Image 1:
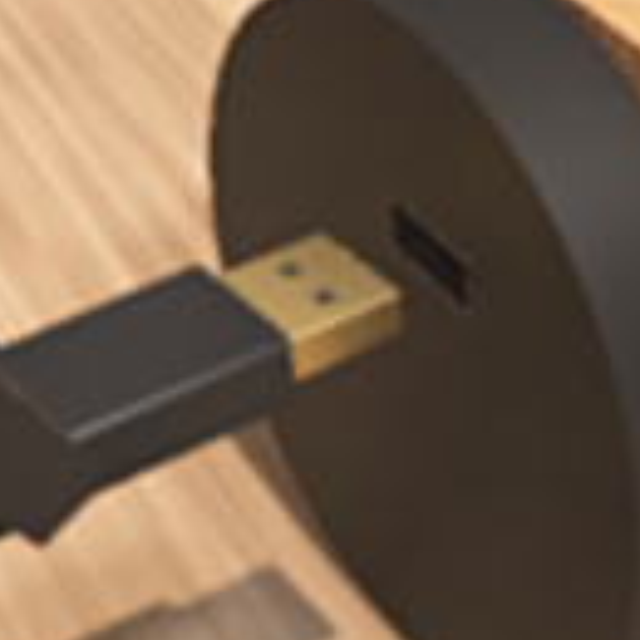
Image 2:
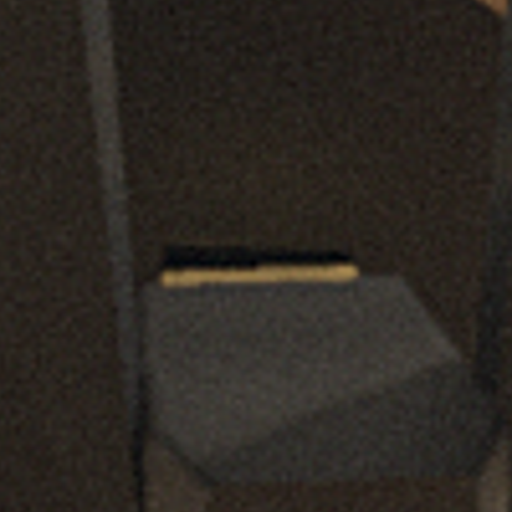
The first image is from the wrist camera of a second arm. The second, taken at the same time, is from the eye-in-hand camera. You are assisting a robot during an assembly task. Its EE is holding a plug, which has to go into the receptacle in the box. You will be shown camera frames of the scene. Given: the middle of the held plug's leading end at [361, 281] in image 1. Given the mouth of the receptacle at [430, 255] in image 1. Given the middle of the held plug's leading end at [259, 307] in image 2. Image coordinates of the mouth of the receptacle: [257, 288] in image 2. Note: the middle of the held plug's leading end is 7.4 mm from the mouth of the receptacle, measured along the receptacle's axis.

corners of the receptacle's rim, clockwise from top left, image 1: [393, 198], [471, 269], [469, 314], [392, 242]
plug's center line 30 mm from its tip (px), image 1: [67, 410]
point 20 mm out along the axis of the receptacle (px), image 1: [238, 329]
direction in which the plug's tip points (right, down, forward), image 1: [0.80, -0.38, 0.46]
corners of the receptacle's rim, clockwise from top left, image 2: [163, 242], [355, 252], [350, 333], [161, 324]
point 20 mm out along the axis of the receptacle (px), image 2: [262, 346]
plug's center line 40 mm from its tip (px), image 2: [316, 466]
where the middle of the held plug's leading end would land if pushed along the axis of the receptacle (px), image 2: [257, 288]
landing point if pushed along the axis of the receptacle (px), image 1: [430, 255]
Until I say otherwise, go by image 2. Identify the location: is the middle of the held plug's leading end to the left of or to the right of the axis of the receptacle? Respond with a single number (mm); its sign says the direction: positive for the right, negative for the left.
0.0
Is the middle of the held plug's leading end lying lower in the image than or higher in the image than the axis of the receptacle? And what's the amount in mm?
0.0 mm
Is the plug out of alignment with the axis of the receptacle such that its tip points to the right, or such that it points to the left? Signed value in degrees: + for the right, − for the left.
-3
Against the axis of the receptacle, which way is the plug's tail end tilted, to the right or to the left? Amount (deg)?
right, 3°
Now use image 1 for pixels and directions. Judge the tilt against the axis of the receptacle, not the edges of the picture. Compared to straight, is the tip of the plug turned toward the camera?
No
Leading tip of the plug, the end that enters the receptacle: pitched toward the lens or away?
Away
